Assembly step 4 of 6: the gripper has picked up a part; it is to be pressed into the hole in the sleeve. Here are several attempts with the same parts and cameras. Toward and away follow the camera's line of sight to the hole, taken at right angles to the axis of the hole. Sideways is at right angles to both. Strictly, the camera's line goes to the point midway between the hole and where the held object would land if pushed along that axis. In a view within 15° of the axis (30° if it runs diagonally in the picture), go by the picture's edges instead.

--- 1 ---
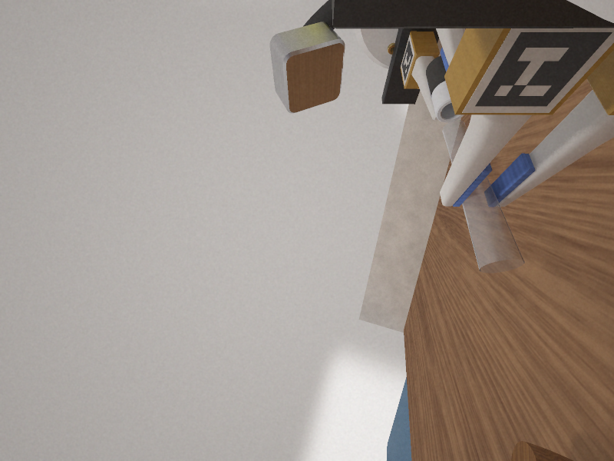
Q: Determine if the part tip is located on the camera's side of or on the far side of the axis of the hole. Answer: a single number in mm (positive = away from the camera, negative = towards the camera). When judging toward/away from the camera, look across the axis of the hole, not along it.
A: 0.7

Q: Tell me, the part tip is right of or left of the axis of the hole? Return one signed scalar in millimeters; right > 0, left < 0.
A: -1.0
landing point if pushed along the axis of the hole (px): (449, 113)

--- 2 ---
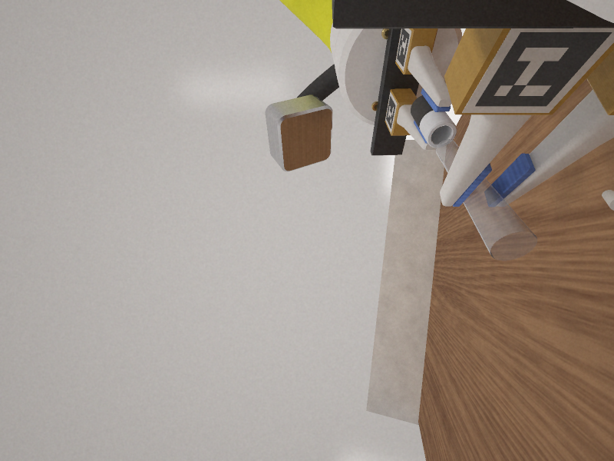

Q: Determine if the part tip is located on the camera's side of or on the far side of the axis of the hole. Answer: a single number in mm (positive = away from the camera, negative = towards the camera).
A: 3.5

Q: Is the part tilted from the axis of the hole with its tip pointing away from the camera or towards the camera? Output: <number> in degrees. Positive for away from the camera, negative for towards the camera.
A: 4
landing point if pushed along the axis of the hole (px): (443, 144)

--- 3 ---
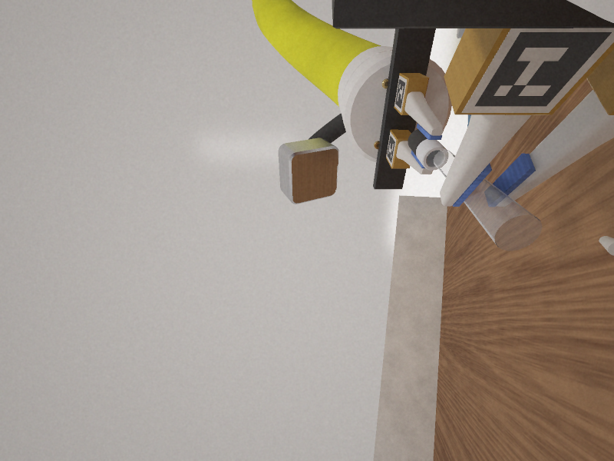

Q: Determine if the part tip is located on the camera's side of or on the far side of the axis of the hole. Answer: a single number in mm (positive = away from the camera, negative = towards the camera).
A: -4.0

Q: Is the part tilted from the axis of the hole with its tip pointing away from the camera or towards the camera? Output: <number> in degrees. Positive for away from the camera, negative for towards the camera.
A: 2
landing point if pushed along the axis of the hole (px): (434, 148)

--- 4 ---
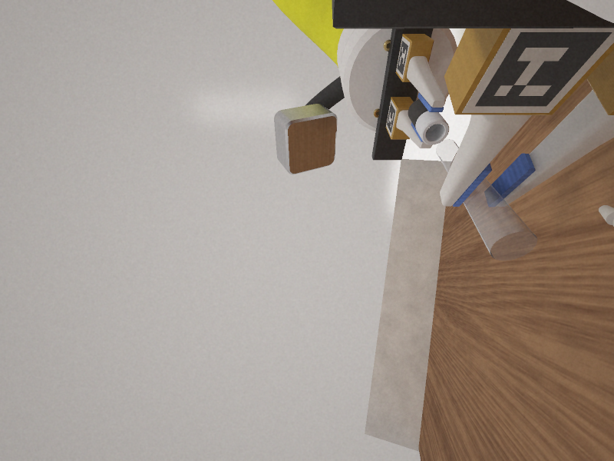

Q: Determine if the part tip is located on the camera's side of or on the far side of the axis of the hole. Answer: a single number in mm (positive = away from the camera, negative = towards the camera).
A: 0.0

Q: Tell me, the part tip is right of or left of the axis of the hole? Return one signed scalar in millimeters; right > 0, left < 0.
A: 0.0

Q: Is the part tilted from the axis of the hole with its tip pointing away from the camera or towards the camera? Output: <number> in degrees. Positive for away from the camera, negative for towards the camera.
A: 0
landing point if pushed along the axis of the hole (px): (435, 133)

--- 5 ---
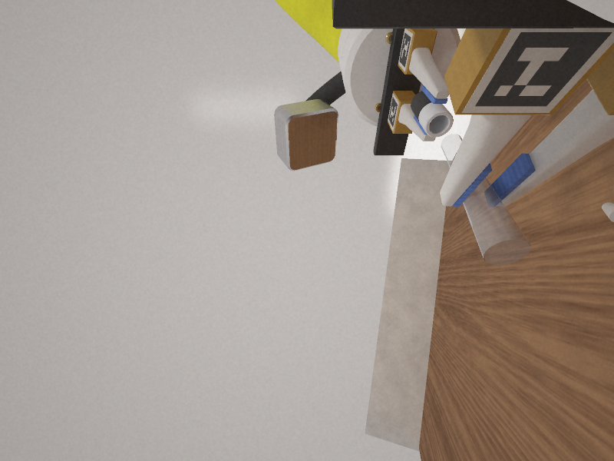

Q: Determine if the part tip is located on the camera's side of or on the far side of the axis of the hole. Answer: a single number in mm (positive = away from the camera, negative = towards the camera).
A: 1.2

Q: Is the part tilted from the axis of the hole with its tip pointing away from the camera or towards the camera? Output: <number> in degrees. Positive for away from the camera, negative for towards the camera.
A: -2
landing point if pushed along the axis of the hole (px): (440, 127)

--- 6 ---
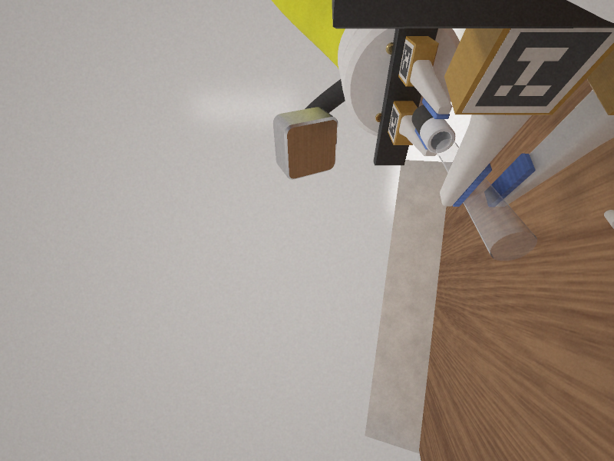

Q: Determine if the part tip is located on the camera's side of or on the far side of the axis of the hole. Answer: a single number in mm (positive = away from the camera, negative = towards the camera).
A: 0.0

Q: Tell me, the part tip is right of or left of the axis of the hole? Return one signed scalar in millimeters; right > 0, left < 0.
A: 0.0

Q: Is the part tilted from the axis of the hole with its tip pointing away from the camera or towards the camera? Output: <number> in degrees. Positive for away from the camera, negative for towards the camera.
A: 0
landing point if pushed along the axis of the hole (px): (441, 140)

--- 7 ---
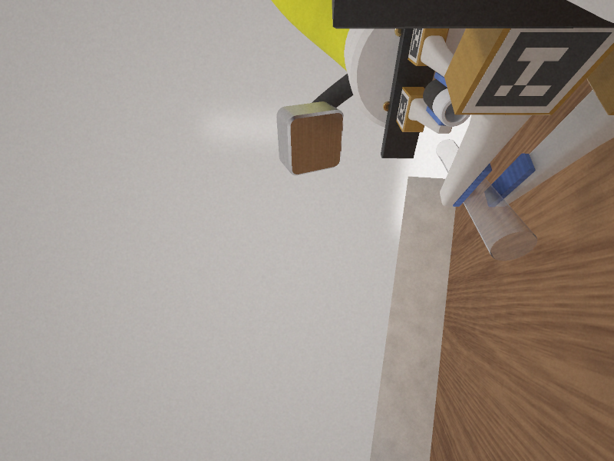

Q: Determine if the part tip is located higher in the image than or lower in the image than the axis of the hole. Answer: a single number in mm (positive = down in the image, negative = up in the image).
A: 12.0

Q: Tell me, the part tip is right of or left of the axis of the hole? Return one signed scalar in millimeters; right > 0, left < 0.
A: -0.5

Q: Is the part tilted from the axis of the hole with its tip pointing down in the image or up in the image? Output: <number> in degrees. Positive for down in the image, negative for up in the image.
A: -4
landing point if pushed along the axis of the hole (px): (444, 146)

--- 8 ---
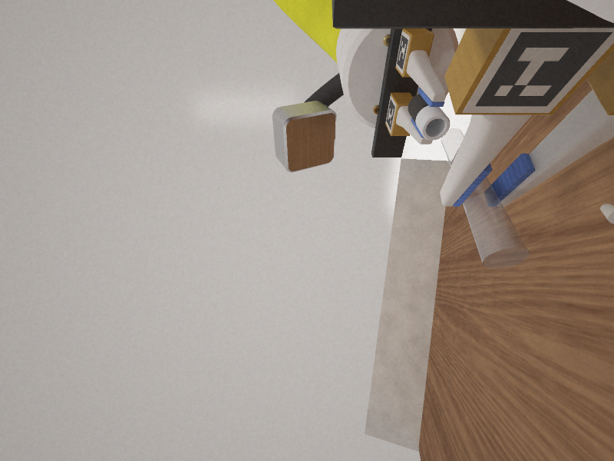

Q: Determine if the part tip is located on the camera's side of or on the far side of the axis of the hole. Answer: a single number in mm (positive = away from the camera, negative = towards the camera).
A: -0.9

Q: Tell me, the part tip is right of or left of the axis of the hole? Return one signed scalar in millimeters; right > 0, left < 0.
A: 2.2

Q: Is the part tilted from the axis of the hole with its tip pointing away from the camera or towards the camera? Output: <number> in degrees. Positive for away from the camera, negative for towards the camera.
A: -7
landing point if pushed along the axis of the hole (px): (440, 122)
